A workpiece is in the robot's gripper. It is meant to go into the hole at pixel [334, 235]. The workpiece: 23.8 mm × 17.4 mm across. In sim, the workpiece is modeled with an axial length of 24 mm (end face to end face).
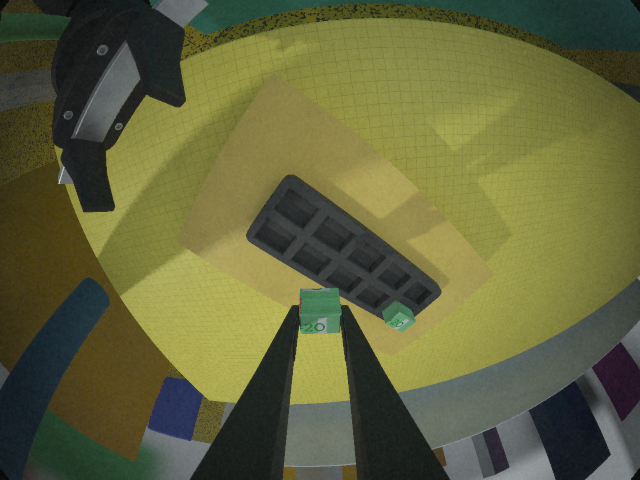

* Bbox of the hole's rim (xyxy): [312, 216, 355, 253]
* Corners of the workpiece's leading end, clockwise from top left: [301, 288], [336, 287], [335, 305], [302, 305]
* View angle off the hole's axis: 28°
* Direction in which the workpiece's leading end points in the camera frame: [-0.03, -0.50, 0.87]
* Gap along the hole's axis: 33.3 mm
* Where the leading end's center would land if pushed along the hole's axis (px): [318, 267]

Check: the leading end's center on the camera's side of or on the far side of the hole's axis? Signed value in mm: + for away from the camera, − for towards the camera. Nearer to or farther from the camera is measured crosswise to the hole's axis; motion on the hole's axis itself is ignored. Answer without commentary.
26.2

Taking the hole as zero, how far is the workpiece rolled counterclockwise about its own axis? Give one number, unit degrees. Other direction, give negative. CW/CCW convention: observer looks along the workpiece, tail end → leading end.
38

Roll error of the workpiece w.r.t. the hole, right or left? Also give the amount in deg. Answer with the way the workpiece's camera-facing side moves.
Left, 38°

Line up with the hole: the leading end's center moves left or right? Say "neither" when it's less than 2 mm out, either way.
Right
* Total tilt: 1°
